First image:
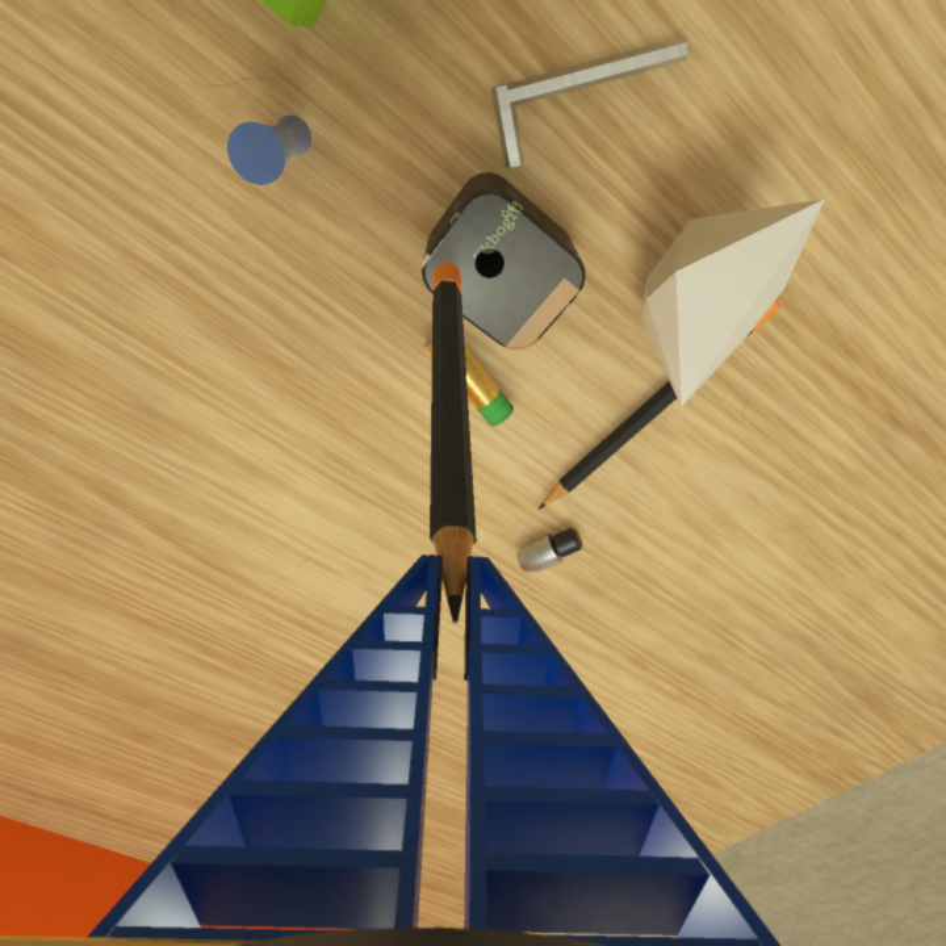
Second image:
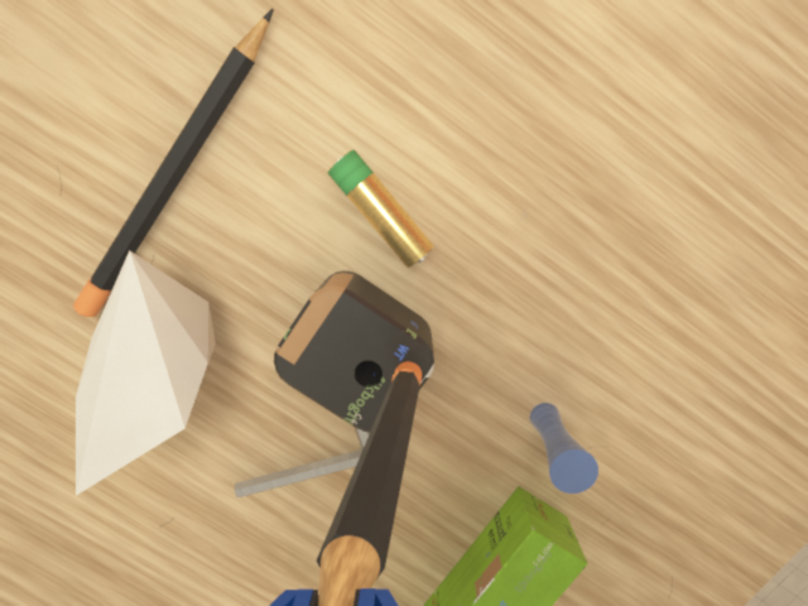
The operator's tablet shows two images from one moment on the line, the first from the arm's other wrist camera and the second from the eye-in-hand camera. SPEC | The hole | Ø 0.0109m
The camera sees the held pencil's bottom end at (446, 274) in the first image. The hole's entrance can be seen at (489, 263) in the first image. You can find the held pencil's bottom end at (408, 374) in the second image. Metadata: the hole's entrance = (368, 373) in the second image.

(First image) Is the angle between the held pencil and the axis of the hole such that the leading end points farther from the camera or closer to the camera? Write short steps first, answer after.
Leading end at (446, 274)
50 mm back along its center line: (448, 347)
If it were straight, that would be at (440, 325)
The difference has a component of 21.8 px farther from the camera
At about 3.23 px/mm, that's 21.8 / 3.23 = 6.7 mm
Its back end leans asin(6.7 / 50) = 8° that way, so its leading end points closer to the camera
So: closer
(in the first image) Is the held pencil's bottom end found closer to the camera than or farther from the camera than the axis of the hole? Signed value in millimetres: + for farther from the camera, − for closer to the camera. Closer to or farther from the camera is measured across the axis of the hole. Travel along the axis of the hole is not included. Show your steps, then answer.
The first image: leading end at (446, 274), hole at (489, 263)
The second image: leading end at (408, 374), hole at (368, 373)
Let g be the gap along the axis, d the offset away from the first image's camera, and s the offset to the right in the first image
s ≈ -15.3 mm
In the first image it looks 2.4 mm out along the axis: 0.27 g + 0.96 d + 0.11 s = 2.4
In the second image it looks -3.1 mm out along the axis: 0.35 g - 0.9 d + 0.25 s = -3.1
Solving: g = 7.5 mm, d = 2.1 mm
So: 2.1
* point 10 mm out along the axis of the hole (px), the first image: (490, 271)
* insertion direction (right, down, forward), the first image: [0.00, -0.56, 0.83]
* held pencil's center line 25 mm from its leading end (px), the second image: (403, 391)
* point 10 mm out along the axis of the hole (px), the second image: (366, 383)
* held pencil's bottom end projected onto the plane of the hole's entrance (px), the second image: (408, 367)
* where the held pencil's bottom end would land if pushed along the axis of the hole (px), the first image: (447, 268)
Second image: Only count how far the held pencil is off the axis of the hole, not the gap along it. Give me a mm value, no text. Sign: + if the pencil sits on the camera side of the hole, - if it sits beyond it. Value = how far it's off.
4.7
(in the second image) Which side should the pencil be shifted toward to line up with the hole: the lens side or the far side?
the far side
